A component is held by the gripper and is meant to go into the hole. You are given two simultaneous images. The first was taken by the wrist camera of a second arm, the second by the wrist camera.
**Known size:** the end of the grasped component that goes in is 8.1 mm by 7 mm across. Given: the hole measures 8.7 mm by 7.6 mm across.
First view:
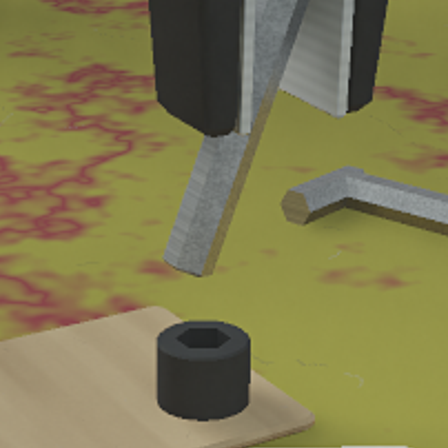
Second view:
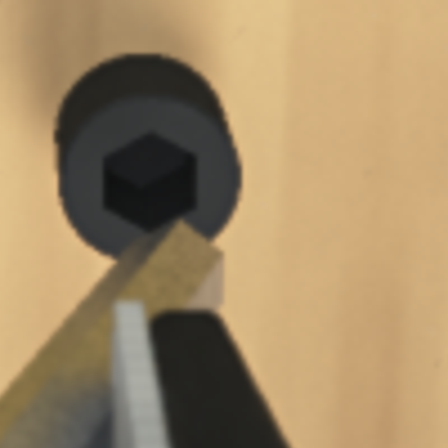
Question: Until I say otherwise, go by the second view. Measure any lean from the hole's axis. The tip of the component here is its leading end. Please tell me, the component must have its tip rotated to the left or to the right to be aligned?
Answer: To the left.
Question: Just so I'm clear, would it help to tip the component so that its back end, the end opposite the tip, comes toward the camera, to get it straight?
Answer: No
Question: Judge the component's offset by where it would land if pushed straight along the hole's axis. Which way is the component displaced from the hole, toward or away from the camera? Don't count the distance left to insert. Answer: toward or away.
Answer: away
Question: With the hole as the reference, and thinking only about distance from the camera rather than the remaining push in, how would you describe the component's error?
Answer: Further from the camera than the target
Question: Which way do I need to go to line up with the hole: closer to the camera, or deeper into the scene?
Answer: Closer to the camera.
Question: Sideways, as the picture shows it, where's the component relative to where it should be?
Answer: Too far right
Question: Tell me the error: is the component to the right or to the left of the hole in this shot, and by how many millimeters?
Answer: To the right, 1 millimeter
